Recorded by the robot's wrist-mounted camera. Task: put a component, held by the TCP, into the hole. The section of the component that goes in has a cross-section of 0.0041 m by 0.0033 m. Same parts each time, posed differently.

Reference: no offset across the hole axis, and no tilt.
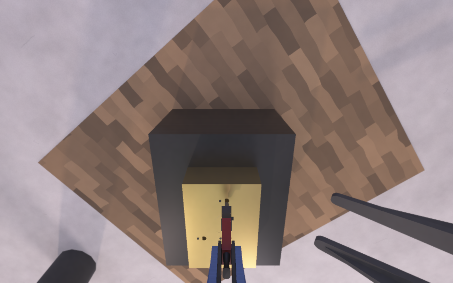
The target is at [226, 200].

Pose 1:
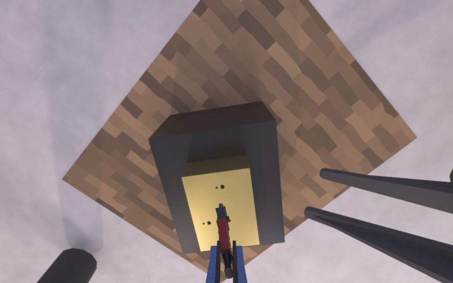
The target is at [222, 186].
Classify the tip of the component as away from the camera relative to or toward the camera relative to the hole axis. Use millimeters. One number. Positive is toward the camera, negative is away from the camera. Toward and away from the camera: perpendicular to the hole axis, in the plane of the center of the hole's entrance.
+3
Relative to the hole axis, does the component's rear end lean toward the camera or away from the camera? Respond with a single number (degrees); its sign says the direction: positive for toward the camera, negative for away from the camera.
+1
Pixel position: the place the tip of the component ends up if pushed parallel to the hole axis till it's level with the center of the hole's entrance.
[221, 184]

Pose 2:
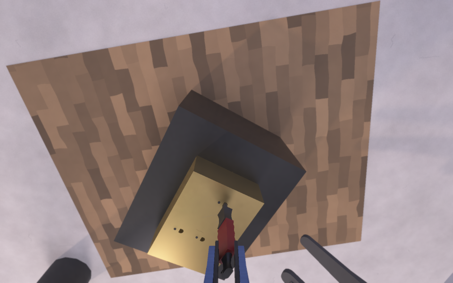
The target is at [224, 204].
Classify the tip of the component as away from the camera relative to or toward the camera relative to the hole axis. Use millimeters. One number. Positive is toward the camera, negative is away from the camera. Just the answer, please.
0
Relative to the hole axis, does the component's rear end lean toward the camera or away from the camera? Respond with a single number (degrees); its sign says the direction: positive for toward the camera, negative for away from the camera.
0
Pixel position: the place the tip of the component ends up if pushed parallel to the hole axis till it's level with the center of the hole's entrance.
[224, 204]

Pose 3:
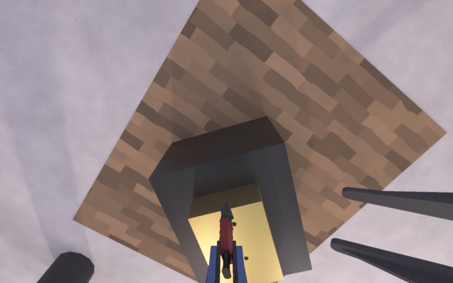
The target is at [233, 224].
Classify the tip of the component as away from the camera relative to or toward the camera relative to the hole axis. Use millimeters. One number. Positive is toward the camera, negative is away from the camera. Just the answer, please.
+20
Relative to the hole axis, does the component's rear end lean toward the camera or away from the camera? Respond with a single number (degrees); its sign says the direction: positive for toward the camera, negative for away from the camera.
-1
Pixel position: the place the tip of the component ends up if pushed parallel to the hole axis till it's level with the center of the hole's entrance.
[226, 203]

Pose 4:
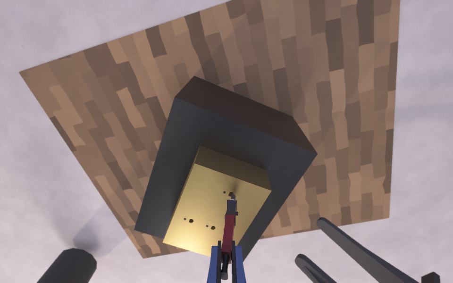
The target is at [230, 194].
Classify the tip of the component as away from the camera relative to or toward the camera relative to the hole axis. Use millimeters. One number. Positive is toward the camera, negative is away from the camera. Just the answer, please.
-1
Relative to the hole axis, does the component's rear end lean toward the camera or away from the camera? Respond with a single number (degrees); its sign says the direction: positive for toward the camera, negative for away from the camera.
-6
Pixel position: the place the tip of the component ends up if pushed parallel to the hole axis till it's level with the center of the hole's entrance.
[233, 194]

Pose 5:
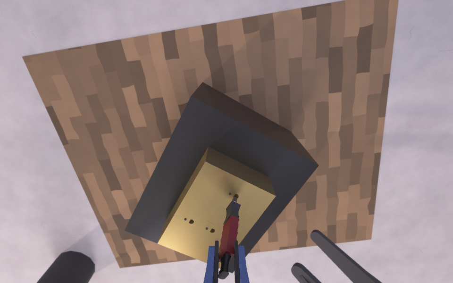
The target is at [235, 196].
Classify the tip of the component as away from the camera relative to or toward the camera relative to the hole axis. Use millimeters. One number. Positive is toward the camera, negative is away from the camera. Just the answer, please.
0
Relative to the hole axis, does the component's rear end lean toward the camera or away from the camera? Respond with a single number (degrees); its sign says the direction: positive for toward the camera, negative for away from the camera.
-7
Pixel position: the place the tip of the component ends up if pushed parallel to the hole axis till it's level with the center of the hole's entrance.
[234, 196]

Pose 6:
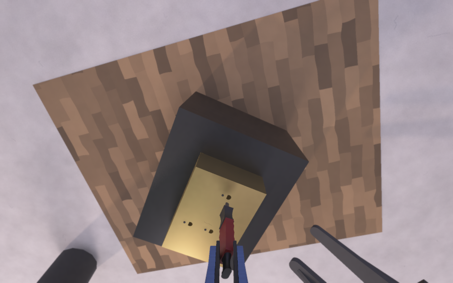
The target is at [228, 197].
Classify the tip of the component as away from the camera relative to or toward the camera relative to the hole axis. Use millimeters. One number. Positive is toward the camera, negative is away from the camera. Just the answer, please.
0
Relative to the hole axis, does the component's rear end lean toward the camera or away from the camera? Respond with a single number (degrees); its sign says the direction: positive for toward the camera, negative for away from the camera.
-1
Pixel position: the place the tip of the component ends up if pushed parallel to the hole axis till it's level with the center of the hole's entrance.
[226, 197]

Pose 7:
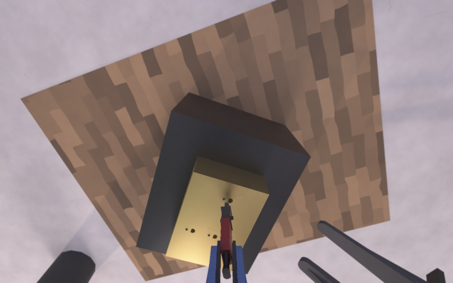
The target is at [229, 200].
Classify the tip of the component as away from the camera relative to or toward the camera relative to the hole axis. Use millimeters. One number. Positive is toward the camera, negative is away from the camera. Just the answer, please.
-1
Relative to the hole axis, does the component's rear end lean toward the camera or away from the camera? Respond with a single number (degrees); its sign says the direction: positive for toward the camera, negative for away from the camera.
0
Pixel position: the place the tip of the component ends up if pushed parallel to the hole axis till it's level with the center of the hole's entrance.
[226, 202]
